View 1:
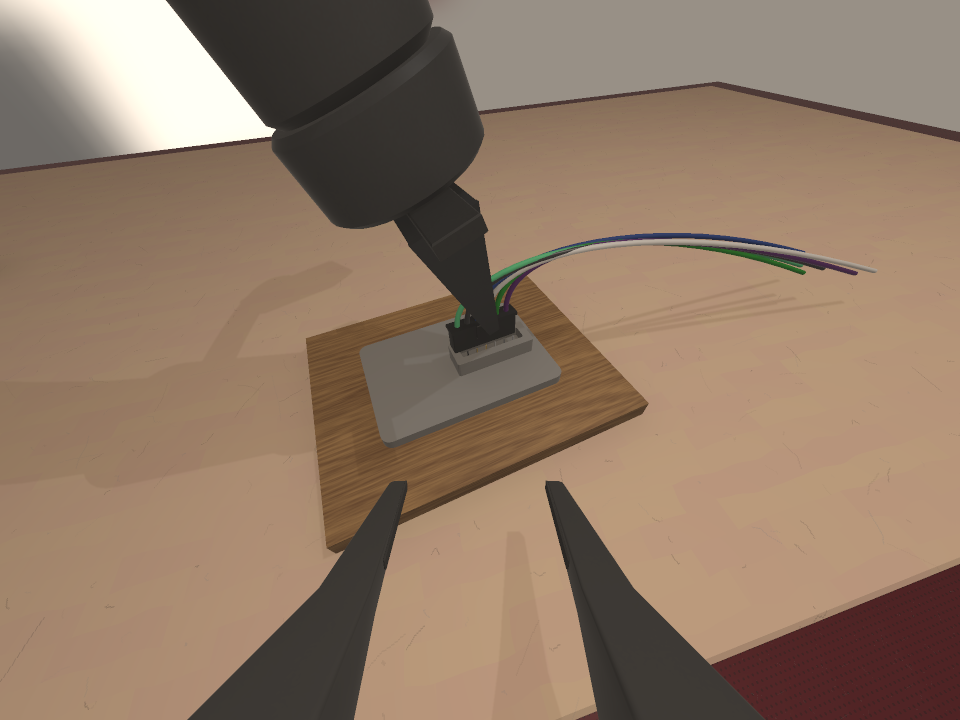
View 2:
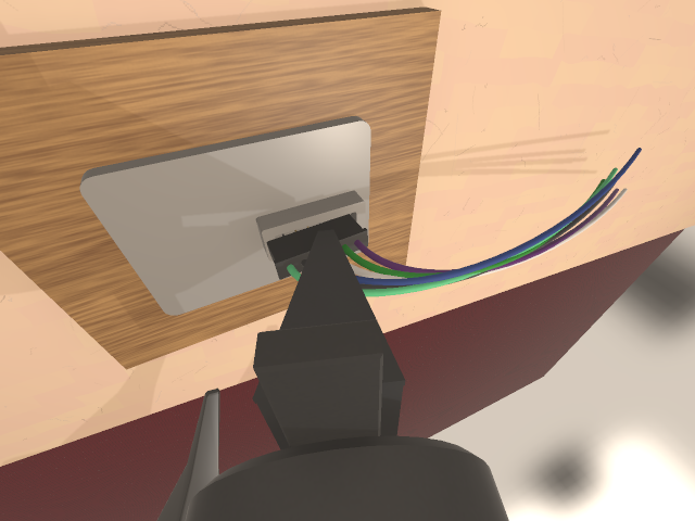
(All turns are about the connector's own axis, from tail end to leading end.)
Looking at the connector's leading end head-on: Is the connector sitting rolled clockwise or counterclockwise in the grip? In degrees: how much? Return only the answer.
2 deg clockwise
